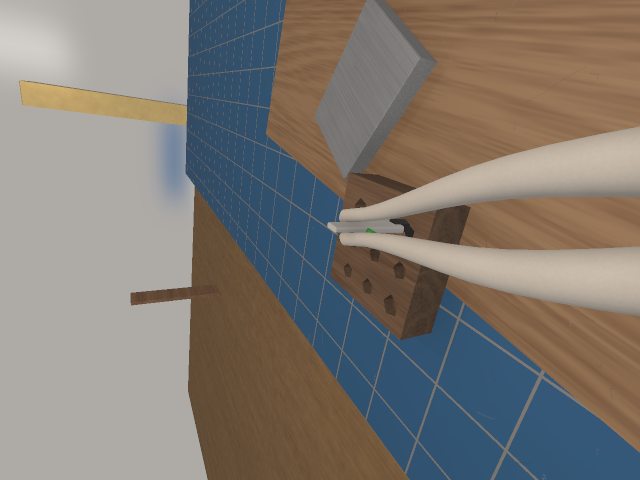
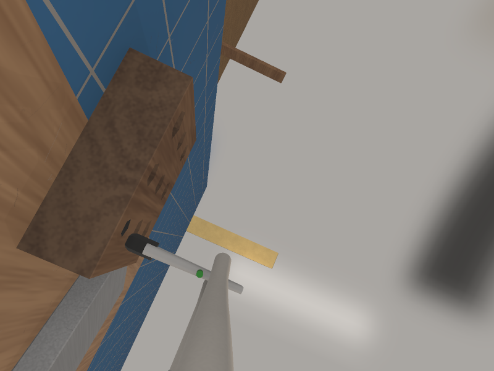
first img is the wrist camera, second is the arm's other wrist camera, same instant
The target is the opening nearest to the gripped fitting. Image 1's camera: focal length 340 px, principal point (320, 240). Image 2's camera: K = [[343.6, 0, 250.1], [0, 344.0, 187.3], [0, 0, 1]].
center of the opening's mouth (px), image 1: (409, 233)
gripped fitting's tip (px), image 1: (406, 225)
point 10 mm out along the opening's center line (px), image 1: (394, 233)
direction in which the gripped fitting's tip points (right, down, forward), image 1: [0.86, -0.03, 0.50]
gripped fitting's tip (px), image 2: (128, 240)
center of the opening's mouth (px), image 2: (125, 227)
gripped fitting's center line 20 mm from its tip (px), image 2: (181, 263)
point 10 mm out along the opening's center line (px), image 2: (152, 239)
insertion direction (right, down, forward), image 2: [-0.91, -0.41, -0.07]
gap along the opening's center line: 2.5 mm
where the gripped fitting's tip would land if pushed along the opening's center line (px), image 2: (121, 237)
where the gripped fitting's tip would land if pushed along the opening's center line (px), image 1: (410, 225)

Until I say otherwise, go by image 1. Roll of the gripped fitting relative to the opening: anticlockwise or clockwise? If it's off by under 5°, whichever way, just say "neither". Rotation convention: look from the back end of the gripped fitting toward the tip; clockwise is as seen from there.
neither

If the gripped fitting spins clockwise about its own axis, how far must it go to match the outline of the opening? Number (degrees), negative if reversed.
-1

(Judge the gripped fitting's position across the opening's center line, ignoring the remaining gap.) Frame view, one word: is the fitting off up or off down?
up

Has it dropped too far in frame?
No

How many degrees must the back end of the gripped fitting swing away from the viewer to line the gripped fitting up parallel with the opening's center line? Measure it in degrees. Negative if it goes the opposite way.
0
